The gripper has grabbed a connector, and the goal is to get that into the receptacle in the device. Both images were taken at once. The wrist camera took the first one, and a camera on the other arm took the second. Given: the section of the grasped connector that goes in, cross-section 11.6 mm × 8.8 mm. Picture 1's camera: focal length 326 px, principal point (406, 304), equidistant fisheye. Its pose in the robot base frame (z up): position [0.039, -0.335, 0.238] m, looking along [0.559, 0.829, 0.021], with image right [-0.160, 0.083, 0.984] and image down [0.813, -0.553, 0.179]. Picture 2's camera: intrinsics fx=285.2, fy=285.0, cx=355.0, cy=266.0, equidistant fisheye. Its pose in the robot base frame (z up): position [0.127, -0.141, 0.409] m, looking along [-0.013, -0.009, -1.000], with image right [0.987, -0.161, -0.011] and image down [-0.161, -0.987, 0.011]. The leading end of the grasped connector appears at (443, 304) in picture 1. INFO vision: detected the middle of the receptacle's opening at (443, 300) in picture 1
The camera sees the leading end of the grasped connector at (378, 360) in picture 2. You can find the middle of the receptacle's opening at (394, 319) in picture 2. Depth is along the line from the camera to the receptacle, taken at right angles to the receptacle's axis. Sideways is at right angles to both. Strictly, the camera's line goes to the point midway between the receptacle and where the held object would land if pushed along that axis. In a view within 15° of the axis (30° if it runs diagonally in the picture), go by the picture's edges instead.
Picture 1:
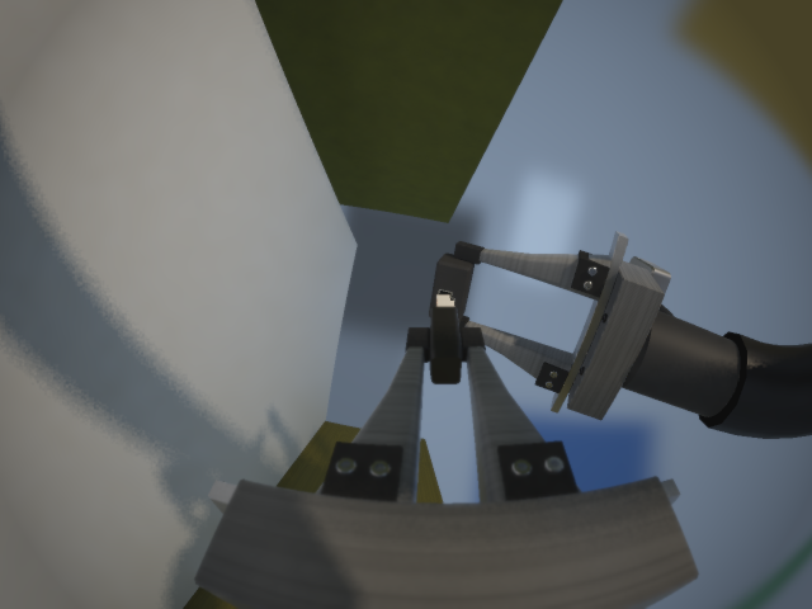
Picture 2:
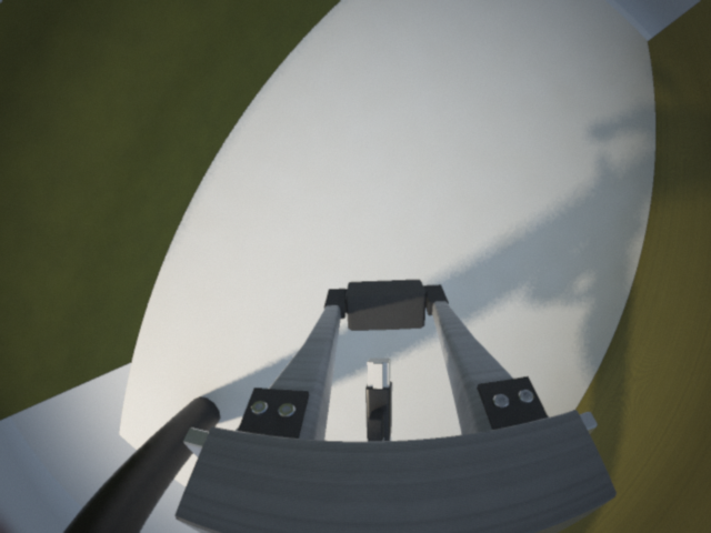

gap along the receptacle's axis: 22.7 mm
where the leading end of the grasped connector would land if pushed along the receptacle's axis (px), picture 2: (378, 323)
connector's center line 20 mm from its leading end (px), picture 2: (379, 392)
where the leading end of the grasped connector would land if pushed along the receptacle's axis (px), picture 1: (452, 289)
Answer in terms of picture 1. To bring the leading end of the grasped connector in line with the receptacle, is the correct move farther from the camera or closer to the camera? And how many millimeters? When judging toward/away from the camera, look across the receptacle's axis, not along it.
9.2 mm farther
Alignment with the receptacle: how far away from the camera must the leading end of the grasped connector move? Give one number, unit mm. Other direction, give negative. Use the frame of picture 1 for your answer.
9.2
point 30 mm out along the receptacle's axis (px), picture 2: (393, 366)
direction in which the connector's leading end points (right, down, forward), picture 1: [0.08, -0.44, 0.89]
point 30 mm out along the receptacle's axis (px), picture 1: (430, 323)
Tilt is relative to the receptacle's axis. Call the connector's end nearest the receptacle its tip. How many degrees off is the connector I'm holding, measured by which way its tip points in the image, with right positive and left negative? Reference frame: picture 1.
-14.1°
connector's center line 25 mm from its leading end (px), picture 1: (444, 329)
